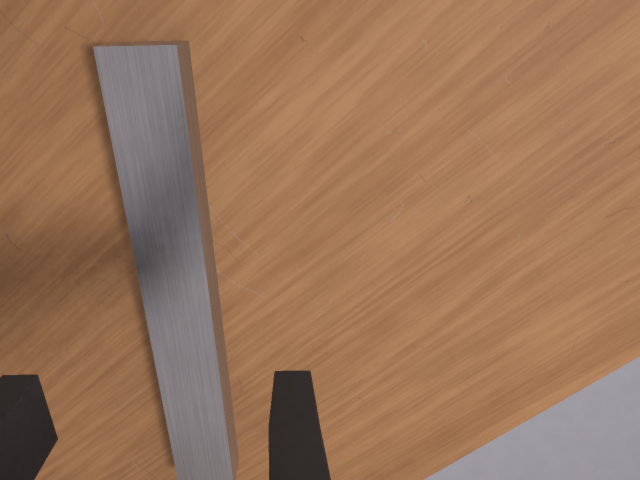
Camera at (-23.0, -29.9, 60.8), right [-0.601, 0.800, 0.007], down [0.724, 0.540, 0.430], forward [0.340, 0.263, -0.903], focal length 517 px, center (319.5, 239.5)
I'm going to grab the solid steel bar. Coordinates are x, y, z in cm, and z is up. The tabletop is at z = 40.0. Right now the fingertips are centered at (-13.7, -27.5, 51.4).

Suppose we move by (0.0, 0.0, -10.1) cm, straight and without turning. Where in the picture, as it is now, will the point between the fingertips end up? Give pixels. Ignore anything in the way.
(228, 230)

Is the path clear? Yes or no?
No

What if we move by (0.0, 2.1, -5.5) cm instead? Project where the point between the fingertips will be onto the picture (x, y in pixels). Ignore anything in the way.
(259, 319)

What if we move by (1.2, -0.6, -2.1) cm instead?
(142, 368)

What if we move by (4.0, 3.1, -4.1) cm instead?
(214, 432)

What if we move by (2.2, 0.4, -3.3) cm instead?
(164, 380)

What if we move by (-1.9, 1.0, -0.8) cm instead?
(247, 355)

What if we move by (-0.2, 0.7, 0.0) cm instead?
(192, 416)

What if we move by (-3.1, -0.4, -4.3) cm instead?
(244, 228)
